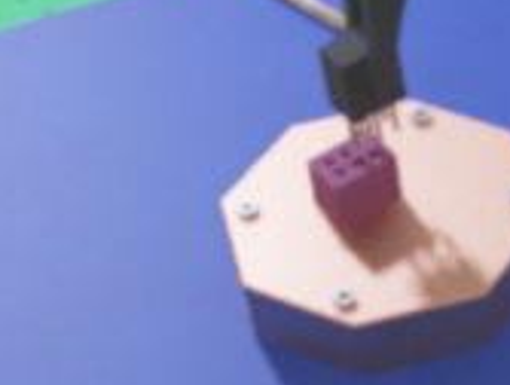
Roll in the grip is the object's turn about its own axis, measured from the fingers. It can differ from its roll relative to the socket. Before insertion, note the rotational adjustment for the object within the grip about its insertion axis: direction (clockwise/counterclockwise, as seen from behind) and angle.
Clockwise, 17°
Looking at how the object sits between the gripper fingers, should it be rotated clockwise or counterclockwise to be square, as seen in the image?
Clockwise
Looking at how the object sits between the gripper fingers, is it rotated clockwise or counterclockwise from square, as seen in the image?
Counterclockwise
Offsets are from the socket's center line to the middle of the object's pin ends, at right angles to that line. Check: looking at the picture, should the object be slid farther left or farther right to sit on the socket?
Farther left
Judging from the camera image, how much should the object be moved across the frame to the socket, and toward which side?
6.8 mm toward the left
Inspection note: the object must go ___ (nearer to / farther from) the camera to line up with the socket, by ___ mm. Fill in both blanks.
Nearer to, 4.0 mm
